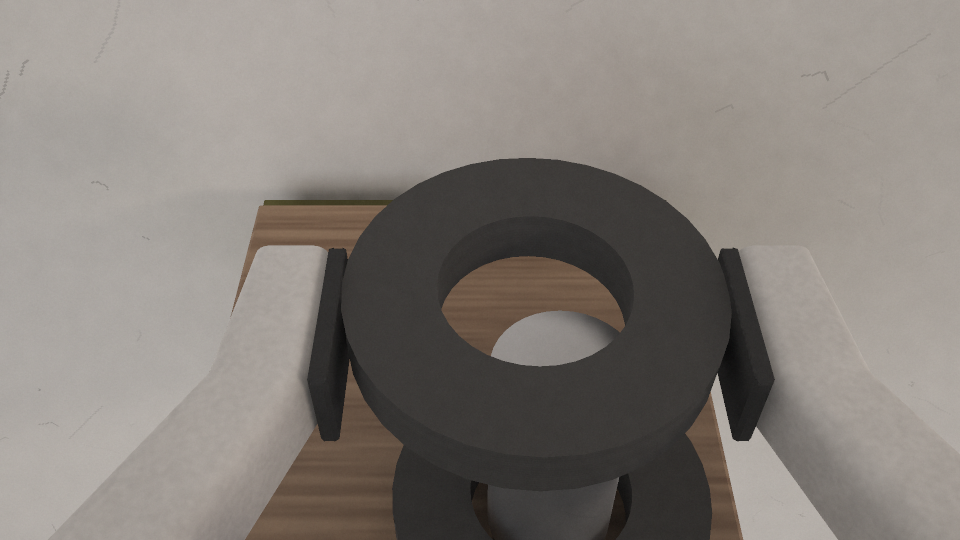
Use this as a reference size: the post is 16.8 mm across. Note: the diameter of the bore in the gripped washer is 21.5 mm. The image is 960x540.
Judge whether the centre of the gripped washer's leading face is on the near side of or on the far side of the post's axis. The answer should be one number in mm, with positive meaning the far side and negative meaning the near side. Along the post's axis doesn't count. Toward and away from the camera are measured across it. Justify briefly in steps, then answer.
Leading end at (531,324), post at (564,367)
Gap along the axis ≈ 0.9 mm
Pushed straight on, it lands at (531,329)
Its miss has a component of 34.3 px to the far side
Scale that way ≈ 6.87 px/mm
Offset = 34.3 / 6.87 = 5.0 mm
So: 5.0
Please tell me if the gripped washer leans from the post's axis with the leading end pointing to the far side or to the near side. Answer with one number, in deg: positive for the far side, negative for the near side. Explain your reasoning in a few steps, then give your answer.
If it were straight, the gripped washer would be seen about 40° from end-on
It's seen about 38° from end-on
Its back end leans 40 - 38 = 2° to the near side, so its leading end points to the far side
So: 2
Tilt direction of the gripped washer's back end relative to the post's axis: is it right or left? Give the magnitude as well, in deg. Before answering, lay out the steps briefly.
Leading end at (531,324)
10 mm back along its center line: (536,266)
If it were straight, that would be at (535,264)
The difference has a component of 1.4 px right
At about 9.38 px/mm, that's 1.4 / 9.38 = 0.1 mm
Its back end leans asin(0.1 / 10) = 1° that way, so its leading end points left
So: 1° right
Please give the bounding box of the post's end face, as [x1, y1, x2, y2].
[490, 311, 640, 430]
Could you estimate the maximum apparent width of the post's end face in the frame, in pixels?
151
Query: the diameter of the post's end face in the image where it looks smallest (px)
119
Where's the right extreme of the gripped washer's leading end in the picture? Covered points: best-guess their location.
(717,344)
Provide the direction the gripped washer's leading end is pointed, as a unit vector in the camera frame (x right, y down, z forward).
[-0.01, 0.67, 0.75]
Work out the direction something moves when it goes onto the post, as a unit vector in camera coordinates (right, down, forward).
[0.00, 0.69, 0.72]
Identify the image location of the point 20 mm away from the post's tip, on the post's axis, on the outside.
(579,239)
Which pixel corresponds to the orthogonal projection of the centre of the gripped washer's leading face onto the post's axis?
(565,362)
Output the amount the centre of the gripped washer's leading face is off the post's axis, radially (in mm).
6.5
